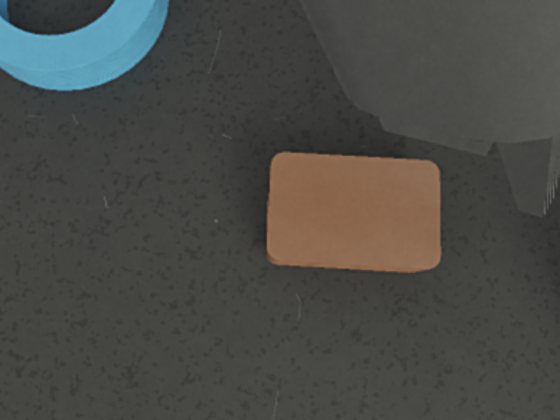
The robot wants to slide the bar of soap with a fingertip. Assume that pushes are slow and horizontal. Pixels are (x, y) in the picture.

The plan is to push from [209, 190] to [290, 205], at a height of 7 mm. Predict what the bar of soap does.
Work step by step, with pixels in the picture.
In the picture, it goes mostly right.
The center of mass is at [349, 214].
The push's line passes through the center of mass.
Pushing right, through the center of mass, slides it with almost no turn.
Answer: It slides along with almost no turn.
